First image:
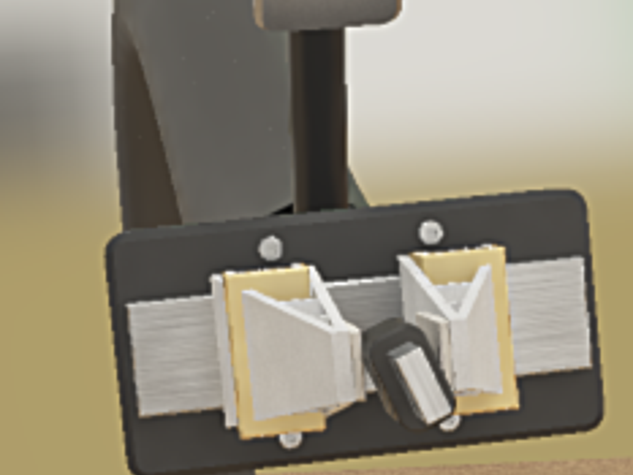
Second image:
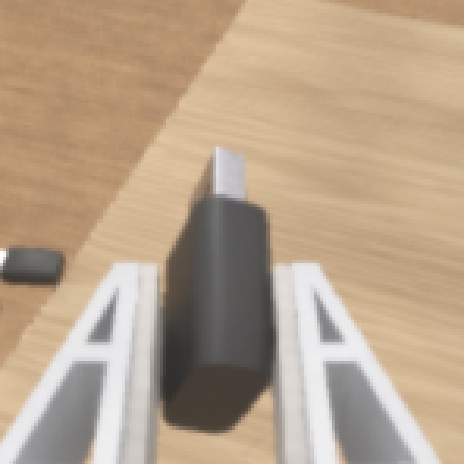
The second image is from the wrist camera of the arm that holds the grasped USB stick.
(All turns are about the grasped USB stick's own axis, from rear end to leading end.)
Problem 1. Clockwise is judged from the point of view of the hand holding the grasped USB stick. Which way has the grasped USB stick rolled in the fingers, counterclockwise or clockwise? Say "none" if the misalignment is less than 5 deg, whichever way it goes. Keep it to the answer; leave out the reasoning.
clockwise
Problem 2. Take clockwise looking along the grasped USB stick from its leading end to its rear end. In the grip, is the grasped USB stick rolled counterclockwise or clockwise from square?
counterclockwise
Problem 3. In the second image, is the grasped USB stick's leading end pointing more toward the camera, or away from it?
away
